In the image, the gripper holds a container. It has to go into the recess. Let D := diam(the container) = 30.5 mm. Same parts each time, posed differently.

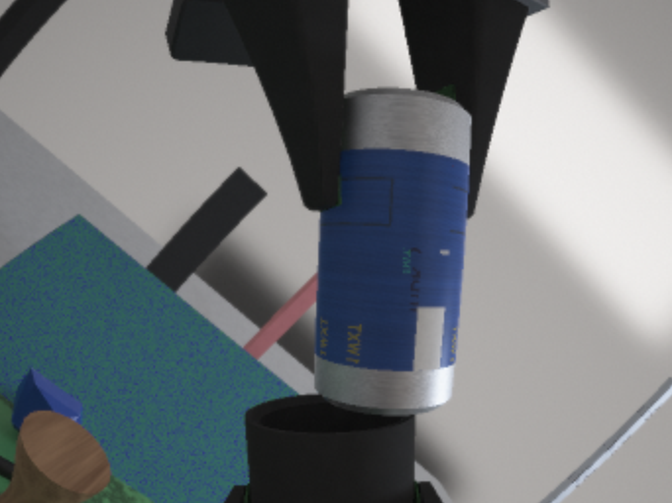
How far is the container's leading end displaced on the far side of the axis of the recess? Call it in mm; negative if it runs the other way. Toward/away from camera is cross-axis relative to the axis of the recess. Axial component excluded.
-4.0
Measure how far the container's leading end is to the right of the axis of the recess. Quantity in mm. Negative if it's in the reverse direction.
12.0
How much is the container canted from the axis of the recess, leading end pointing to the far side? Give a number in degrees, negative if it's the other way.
4
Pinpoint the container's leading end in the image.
(382, 396)
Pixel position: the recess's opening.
(329, 410)

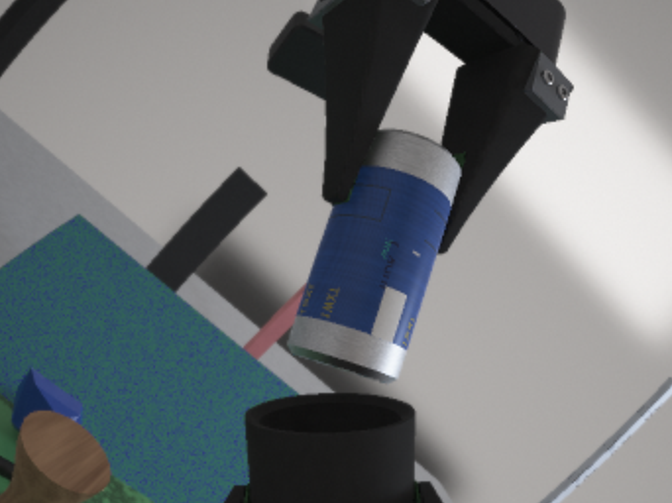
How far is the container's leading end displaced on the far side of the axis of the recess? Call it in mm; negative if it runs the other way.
17.8
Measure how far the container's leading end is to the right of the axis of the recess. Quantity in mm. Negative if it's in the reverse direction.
2.7
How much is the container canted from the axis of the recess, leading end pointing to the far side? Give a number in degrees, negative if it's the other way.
-10
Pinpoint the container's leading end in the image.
(339, 368)
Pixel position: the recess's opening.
(329, 410)

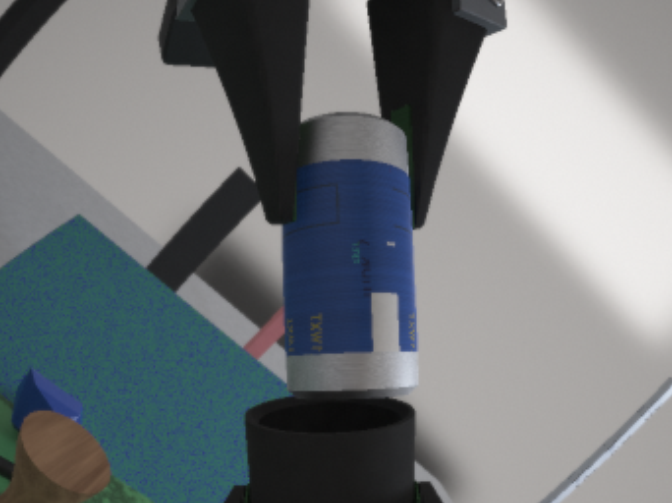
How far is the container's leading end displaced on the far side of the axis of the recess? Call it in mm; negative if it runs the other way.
1.3
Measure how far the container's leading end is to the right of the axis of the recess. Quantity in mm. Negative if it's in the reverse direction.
5.5
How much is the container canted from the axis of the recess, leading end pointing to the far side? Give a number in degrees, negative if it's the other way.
-9
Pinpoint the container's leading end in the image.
(353, 395)
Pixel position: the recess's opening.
(329, 410)

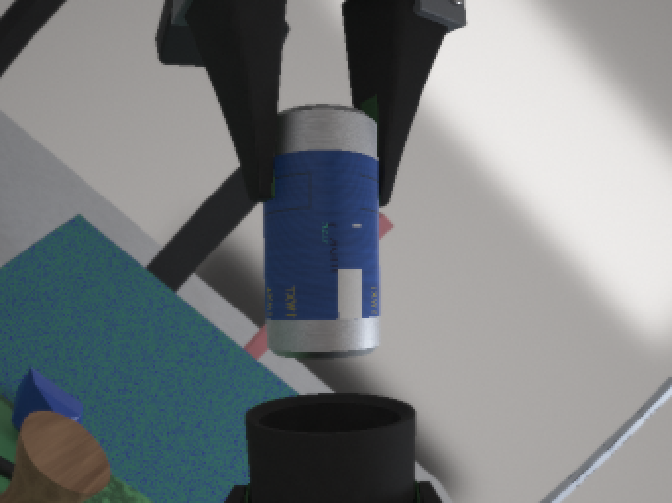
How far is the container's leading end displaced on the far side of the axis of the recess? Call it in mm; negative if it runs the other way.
23.0
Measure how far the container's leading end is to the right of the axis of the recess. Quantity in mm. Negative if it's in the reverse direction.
-1.1
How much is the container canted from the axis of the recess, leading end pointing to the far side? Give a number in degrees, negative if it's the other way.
0
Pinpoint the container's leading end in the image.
(324, 351)
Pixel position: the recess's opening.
(329, 410)

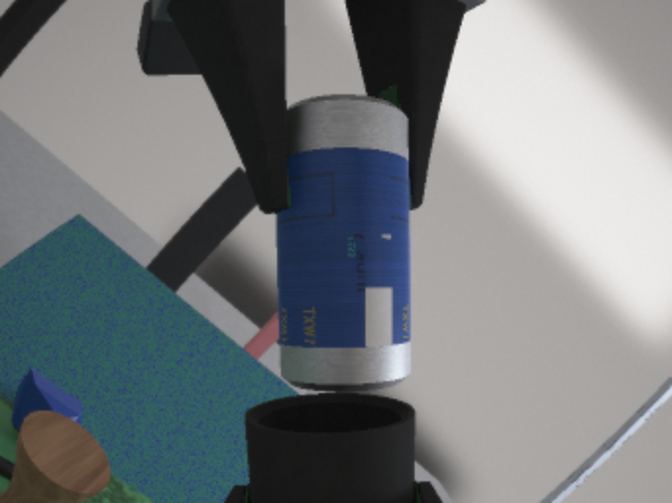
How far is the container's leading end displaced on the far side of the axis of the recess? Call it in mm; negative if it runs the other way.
4.0
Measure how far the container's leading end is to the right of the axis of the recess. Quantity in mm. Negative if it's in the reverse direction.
3.8
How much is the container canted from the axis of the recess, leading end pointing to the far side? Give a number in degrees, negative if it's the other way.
0
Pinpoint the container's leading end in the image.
(345, 380)
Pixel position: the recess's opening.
(329, 410)
